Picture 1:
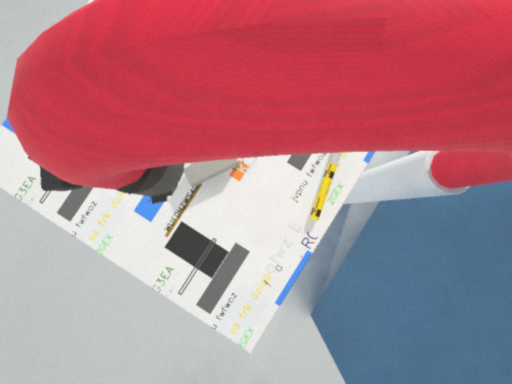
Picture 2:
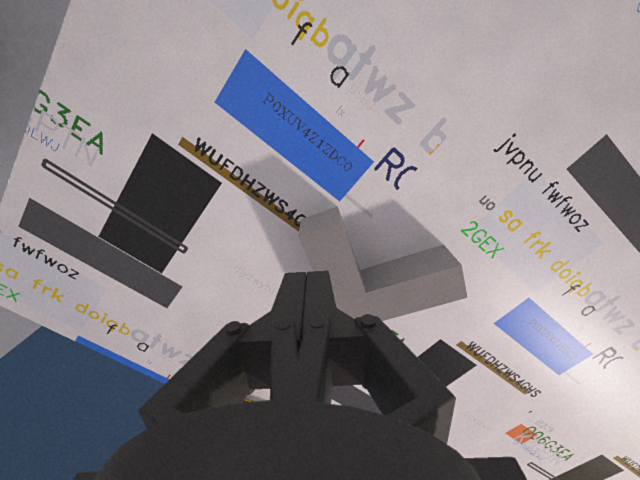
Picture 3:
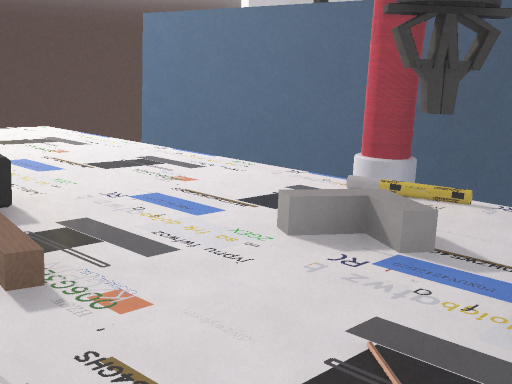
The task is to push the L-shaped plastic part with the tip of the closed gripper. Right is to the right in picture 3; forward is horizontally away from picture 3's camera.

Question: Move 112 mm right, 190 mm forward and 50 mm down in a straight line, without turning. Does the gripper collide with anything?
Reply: No.
